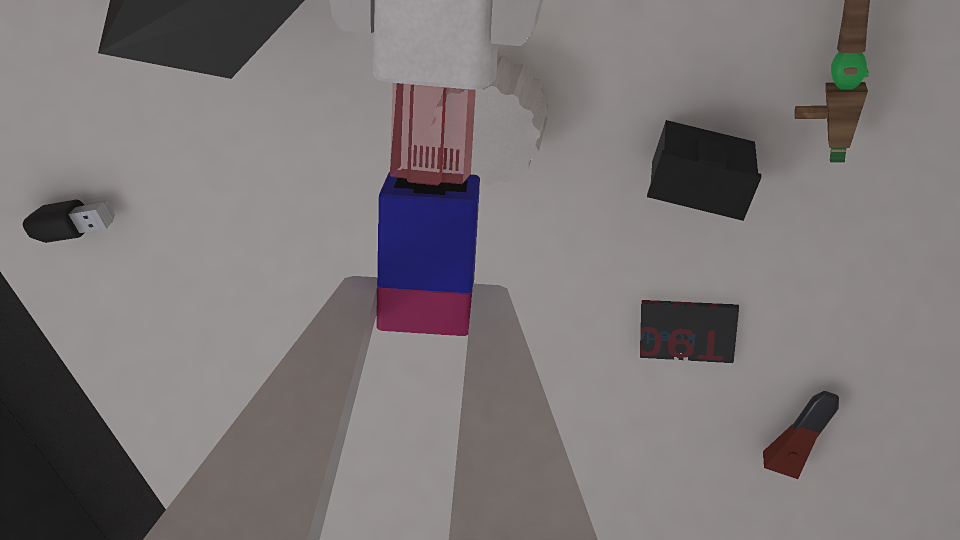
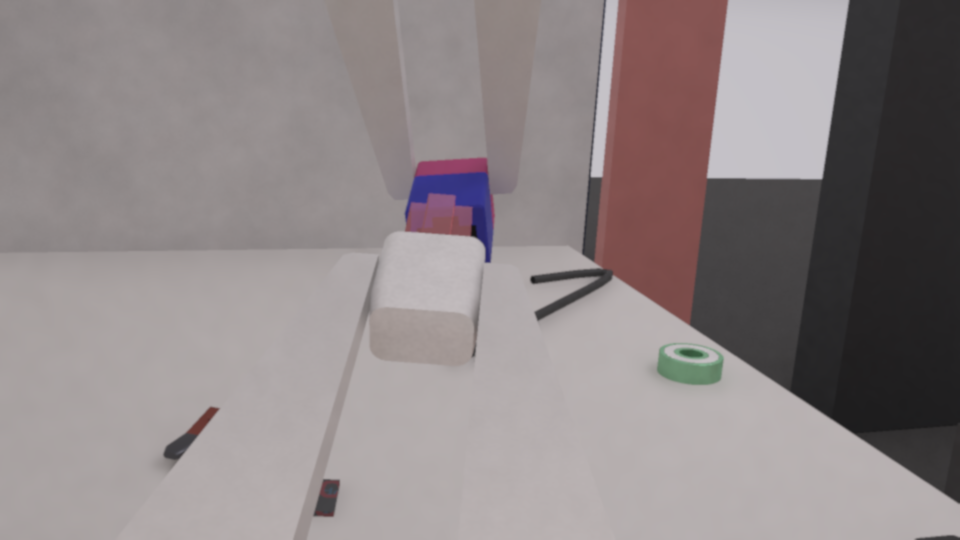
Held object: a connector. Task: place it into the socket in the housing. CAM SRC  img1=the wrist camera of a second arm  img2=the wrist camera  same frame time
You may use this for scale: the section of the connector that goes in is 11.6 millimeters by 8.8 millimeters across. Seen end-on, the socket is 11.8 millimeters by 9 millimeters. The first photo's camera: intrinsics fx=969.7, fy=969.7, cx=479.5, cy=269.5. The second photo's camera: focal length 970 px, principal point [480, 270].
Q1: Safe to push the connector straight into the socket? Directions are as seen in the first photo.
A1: Not yet. Swing the connector's back end 2.3° toward the camera, pivoting on its tip. Turn it 8.5° counterclockwise, as seen from its back end. Move the connector 6.7 mm away from the camera. Then guide it straight in.

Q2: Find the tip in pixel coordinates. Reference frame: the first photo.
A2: [430, 176]

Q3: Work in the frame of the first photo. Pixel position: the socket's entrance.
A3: [431, 184]

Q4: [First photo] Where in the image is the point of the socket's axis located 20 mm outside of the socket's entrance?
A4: [436, 62]

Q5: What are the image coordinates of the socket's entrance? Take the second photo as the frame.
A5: [448, 242]

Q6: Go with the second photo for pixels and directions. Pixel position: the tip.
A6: [441, 219]

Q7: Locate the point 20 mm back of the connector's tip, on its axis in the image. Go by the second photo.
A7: [431, 274]

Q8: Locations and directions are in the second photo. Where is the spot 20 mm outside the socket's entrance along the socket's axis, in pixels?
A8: [439, 294]

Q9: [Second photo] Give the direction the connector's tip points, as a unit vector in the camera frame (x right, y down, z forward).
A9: [0.05, -0.53, 0.85]

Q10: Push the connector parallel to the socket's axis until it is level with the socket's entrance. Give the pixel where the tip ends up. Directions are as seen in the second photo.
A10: [442, 211]

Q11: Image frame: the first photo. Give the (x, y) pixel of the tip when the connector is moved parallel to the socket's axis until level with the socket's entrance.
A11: [430, 196]

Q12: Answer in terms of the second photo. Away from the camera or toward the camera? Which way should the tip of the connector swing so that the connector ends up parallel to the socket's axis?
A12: Away
